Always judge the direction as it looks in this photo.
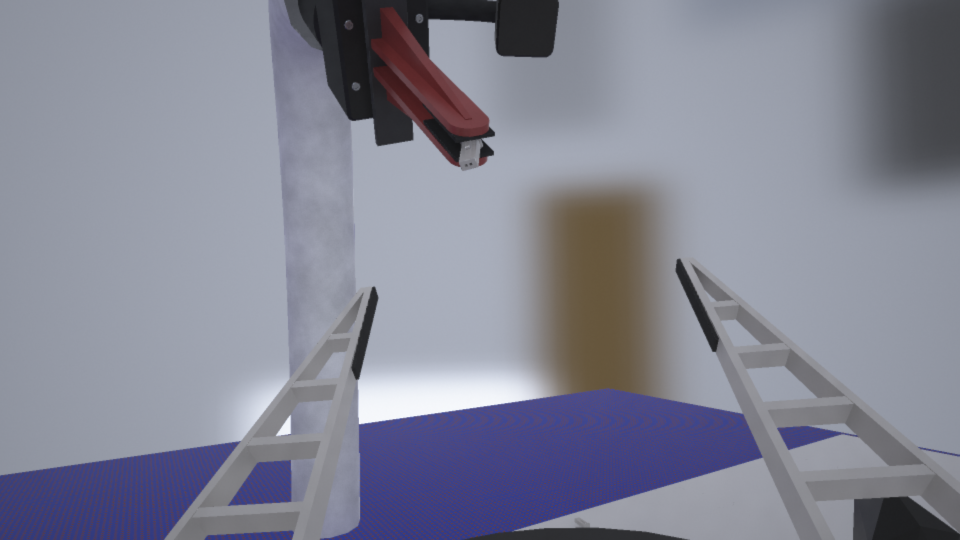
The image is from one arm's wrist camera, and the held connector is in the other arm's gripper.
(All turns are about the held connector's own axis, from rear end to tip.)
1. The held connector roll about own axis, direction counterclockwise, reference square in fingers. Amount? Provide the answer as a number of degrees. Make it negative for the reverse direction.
20
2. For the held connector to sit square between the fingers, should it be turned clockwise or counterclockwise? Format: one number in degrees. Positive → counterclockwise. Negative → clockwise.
-20
